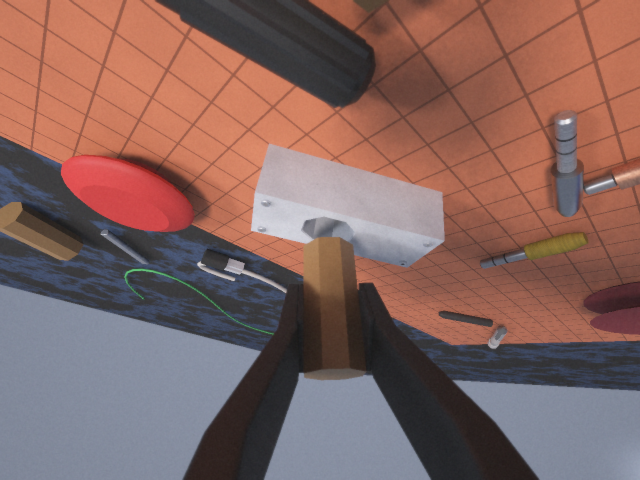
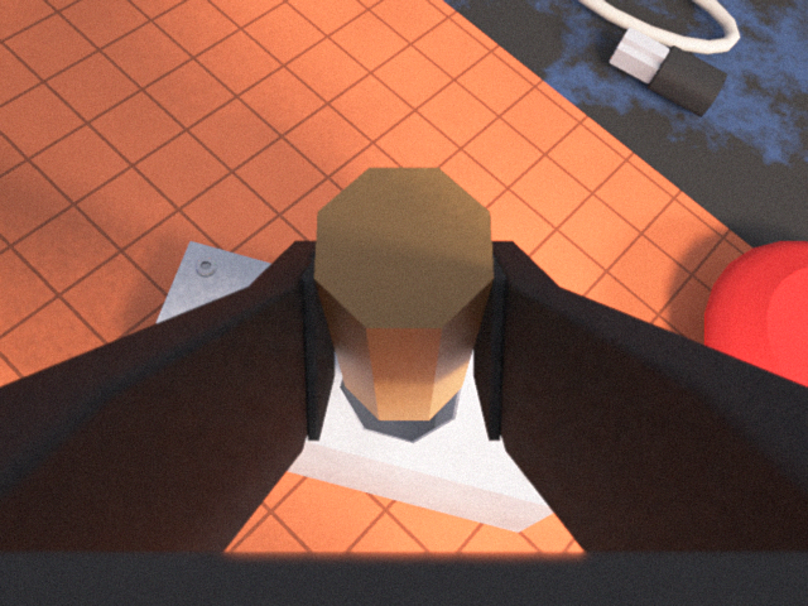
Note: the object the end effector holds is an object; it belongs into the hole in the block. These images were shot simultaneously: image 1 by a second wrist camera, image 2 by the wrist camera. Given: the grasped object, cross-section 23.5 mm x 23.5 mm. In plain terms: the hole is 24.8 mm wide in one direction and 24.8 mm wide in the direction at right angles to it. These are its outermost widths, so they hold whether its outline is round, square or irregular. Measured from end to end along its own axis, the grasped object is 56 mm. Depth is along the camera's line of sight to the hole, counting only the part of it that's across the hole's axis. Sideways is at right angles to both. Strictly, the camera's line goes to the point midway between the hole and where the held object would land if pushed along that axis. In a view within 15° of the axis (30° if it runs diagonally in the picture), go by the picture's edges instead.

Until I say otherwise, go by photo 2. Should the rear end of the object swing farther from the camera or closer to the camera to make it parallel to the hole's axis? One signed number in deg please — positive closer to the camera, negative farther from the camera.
-9
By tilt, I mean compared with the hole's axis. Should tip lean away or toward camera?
toward
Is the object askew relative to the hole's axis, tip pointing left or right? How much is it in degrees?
Right, 7°
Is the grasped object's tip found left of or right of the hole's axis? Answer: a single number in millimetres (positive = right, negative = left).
-1.1
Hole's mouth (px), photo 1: (327, 231)
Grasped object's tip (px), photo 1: (327, 250)
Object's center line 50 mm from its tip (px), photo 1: (333, 358)
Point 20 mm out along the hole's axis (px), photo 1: (322, 268)
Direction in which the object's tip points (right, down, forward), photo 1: [-0.03, -0.84, 0.54]
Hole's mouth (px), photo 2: (402, 379)
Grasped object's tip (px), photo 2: (403, 362)
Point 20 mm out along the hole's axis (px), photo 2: (419, 343)
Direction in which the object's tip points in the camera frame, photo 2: [0.00, 0.35, 0.94]
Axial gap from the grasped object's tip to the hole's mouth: 10.3 mm
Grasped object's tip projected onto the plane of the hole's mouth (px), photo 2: (395, 380)
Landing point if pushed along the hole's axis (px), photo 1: (330, 232)
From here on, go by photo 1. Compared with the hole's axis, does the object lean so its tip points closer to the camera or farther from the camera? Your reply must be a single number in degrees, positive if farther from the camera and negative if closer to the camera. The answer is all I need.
6
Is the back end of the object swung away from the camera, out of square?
No
